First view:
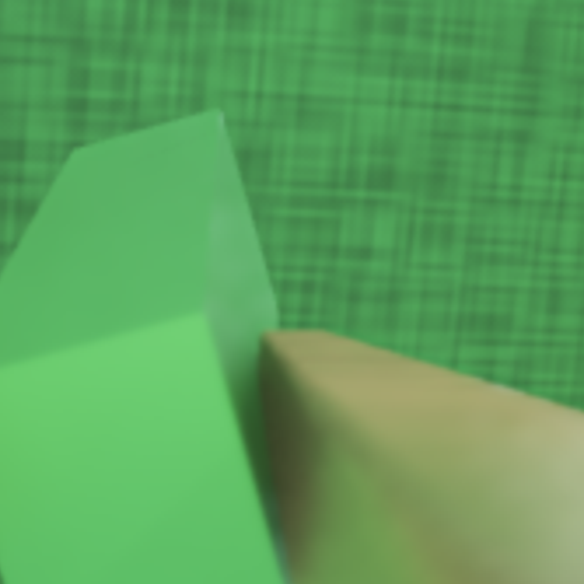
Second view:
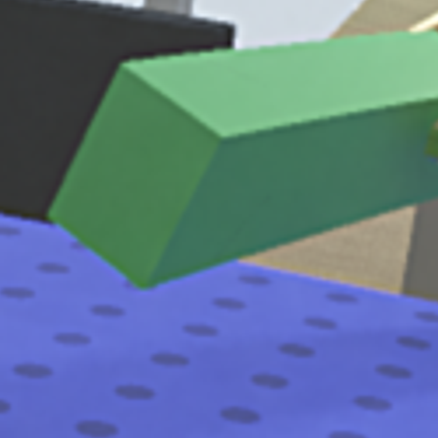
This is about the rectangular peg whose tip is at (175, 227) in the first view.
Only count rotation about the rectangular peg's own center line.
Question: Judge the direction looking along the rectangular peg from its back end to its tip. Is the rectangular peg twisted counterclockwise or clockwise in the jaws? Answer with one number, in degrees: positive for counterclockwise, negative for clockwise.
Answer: 17
